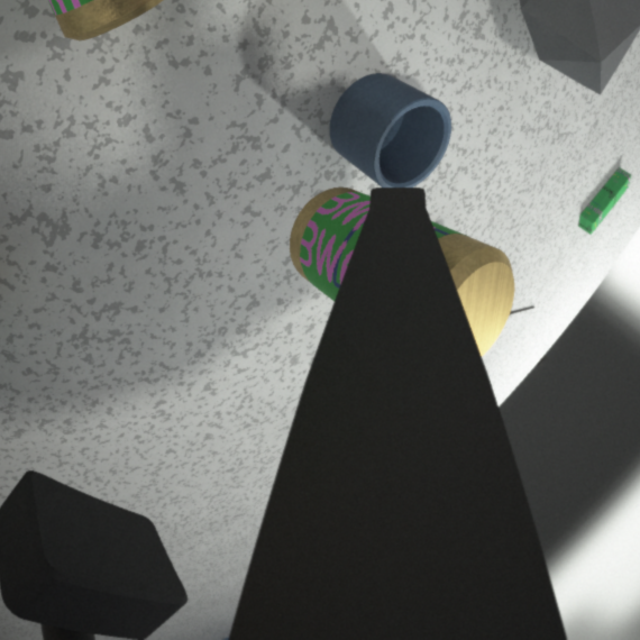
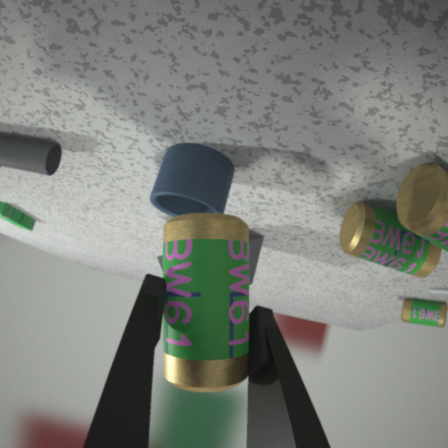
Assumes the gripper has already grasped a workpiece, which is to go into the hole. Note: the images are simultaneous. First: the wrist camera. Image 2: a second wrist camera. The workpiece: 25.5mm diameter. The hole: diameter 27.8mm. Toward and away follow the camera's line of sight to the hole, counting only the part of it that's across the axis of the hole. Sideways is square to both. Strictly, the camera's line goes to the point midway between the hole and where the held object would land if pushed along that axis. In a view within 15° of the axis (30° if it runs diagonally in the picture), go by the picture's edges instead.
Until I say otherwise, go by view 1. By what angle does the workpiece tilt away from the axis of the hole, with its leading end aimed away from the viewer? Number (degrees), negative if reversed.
11

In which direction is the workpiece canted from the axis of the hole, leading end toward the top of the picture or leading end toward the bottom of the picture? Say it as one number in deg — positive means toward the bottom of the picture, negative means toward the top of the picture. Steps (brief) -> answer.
Leading end at [330, 234]
30 mm back along its center line: [409, 279]
If it were straight, that would be at [407, 310]
The difference has a component of 28.6 px toward the top of the picture
At about 4.7 px/mm, that's 28.6 / 4.7 = 6.1 mm
Its back end leans asin(6.1 / 30) = 12° that way, so its leading end points toward the bottom of the picture
Answer: 12

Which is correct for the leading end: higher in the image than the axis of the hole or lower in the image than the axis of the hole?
Lower

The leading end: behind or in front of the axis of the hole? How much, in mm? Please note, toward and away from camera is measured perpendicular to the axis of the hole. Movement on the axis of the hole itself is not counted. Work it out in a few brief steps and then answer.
View 1: leading end at [330, 234], hole at [415, 147]
View 2: leading end at [205, 220], hole at [185, 209]
Let g be the gap along the axis, d the offset away from view 1's camera, and s the offset downward in view 1
s ≈ 34.2 mm
In view 1 it looks -6.1 mm out along the axis: 0.79 g + 0.6 d - 0.09 s = -6.1
In view 2 it looks 6.8 mm across the axis (right is positive): -0.88 d - 0.47 s = 6.8
Solving: g = 15.9 mm, d = -26.0 mm
Answer: In front, 26.0 mm
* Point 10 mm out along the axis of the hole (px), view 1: [437, 161]
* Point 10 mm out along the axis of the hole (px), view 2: [179, 230]
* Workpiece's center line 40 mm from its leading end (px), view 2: [206, 353]
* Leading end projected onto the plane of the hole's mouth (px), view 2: [218, 175]
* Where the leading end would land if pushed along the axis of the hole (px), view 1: [298, 202]

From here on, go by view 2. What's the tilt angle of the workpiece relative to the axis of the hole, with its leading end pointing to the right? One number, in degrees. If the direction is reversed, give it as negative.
-15
